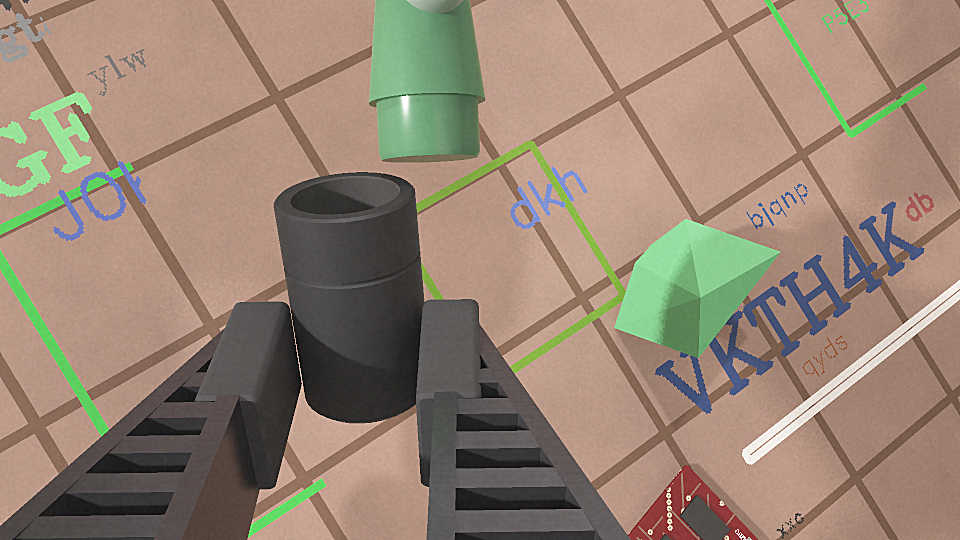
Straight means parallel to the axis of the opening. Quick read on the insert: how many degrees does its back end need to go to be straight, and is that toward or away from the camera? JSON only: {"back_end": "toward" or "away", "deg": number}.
{"back_end": "toward", "deg": 22}

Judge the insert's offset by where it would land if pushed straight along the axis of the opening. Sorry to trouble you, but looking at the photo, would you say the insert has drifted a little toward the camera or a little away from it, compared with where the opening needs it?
away

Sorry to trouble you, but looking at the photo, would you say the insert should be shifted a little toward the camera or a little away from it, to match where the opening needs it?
toward

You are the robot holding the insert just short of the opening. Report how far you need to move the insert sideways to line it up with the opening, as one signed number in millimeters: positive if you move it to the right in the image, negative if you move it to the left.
-13.0 mm

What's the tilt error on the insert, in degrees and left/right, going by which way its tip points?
3° left
